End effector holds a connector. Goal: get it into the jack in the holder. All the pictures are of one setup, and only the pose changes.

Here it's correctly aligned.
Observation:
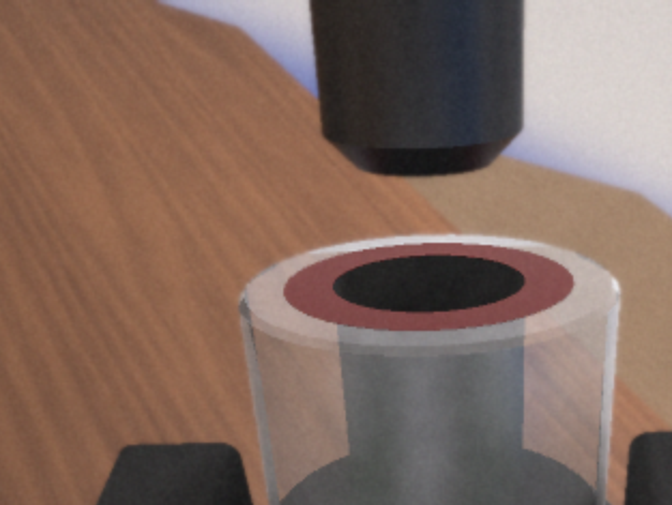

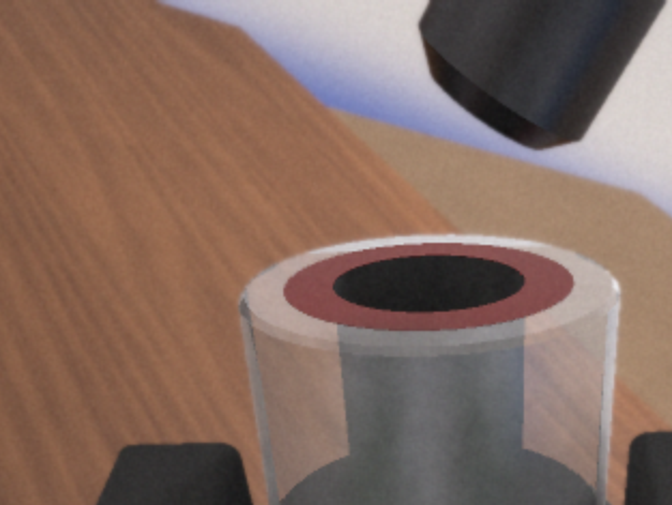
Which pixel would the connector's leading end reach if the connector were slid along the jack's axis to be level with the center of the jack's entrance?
[488, 261]

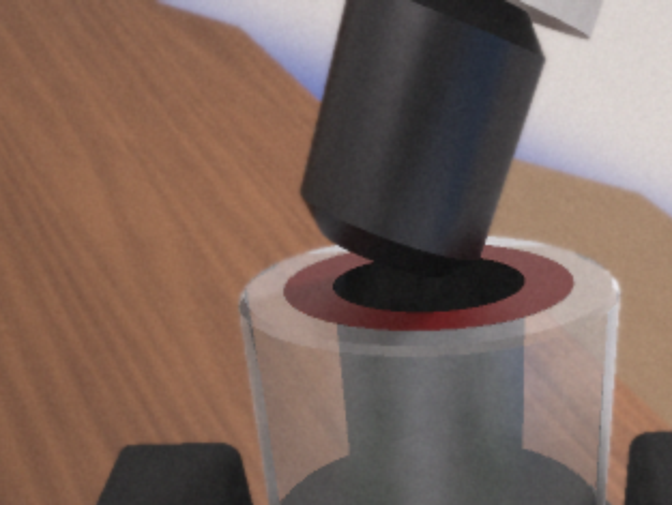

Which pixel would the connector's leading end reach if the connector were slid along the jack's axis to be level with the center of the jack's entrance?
[385, 279]

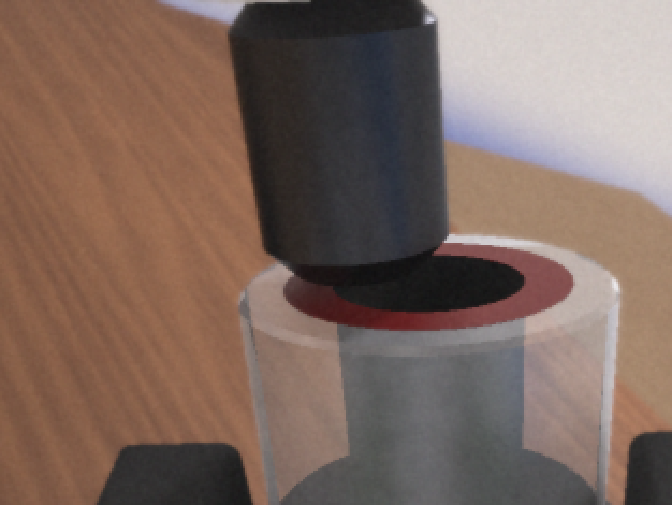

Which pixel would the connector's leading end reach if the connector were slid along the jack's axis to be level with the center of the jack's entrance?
[360, 278]

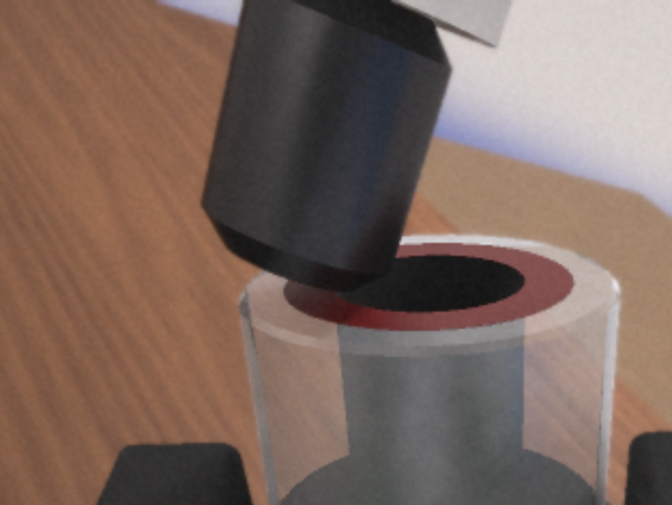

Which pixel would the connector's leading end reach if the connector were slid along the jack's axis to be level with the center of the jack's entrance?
[294, 293]

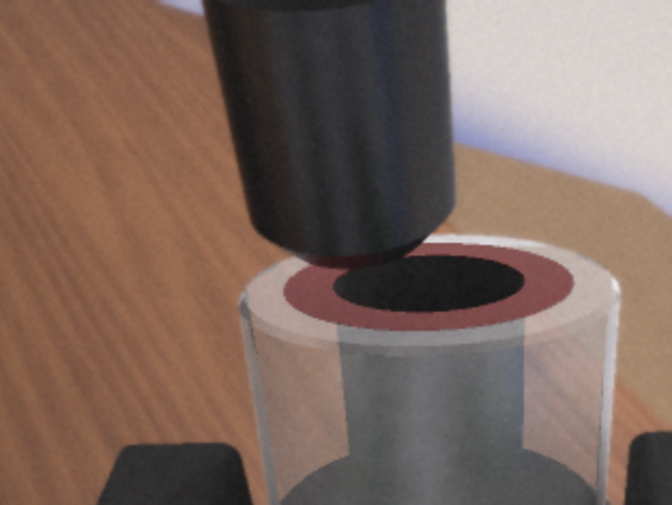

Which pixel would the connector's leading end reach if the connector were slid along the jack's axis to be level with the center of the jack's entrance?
[362, 304]

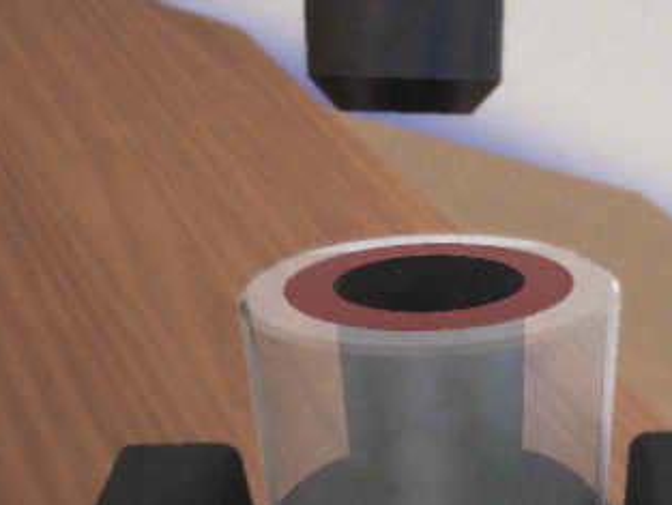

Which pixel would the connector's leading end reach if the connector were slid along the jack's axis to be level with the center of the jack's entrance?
[413, 264]

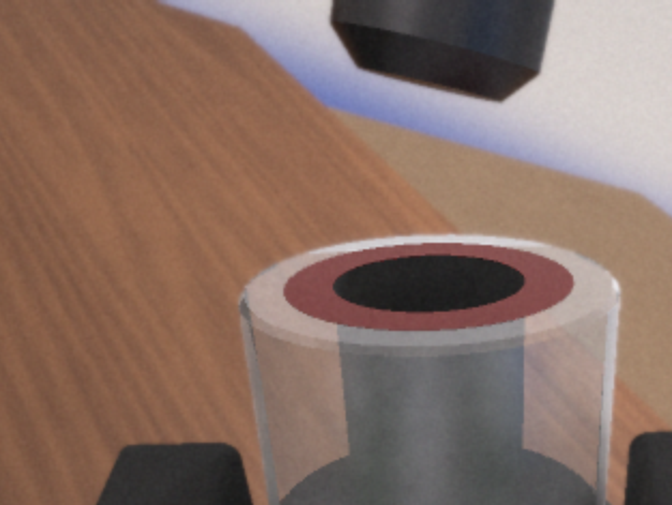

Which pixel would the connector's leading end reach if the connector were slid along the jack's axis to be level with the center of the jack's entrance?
[437, 289]
